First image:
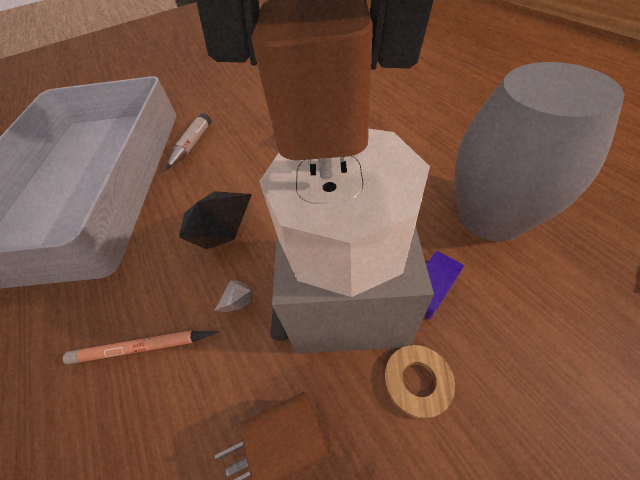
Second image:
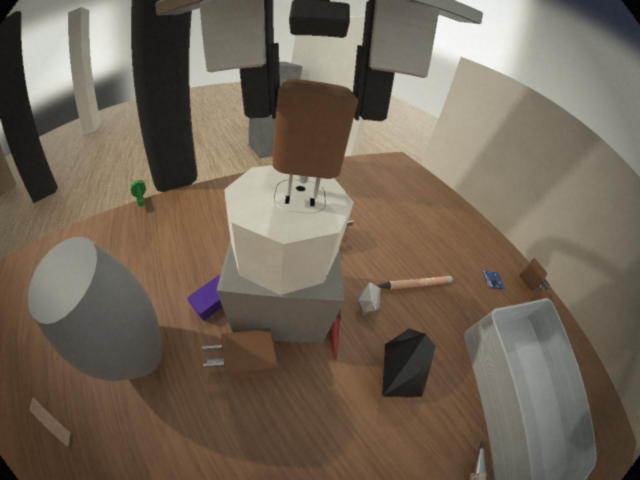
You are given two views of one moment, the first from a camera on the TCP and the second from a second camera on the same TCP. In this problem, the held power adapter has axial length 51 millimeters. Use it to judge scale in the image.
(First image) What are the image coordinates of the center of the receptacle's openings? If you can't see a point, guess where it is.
(328, 176)
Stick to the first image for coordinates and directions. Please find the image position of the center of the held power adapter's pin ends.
(326, 166)
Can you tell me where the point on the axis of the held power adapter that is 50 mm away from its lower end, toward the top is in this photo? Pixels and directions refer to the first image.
(311, 17)
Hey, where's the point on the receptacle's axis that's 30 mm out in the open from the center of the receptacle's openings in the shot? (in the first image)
(322, 107)
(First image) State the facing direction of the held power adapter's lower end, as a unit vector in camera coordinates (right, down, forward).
[0.09, 0.59, 0.80]
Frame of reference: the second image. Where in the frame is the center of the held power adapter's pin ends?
(302, 187)
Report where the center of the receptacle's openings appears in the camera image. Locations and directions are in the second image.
(300, 194)
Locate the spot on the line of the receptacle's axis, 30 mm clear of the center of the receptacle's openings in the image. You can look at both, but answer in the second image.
(307, 142)
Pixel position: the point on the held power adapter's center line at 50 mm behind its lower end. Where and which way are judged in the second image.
(318, 89)
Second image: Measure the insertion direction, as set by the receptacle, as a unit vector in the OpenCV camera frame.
[-0.16, 0.68, 0.71]
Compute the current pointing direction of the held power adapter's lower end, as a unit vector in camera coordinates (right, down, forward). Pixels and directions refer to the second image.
[-0.16, 0.68, 0.71]
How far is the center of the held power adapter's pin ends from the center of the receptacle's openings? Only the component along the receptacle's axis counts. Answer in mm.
5.1 mm
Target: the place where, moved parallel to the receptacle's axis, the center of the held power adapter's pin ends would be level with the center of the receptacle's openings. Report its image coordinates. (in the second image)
(301, 195)
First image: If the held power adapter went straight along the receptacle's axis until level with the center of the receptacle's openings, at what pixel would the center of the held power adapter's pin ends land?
(326, 175)
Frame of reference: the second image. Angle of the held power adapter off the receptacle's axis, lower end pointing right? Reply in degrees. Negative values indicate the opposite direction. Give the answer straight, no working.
0.0
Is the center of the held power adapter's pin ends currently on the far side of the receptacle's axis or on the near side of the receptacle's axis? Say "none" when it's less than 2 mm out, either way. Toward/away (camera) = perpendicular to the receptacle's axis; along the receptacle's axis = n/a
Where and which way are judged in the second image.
none
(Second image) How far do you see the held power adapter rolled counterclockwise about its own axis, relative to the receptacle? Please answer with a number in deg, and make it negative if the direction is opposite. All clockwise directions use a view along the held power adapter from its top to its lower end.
-1.1
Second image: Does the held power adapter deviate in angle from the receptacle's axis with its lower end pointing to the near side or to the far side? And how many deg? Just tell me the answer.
0.0°
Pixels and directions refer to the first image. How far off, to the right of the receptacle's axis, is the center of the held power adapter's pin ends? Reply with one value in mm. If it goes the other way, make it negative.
-0.7
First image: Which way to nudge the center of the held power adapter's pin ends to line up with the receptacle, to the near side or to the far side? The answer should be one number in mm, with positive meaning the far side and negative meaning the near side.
-0.7
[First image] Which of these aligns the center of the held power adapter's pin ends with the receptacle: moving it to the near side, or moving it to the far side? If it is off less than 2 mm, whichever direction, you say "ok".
ok
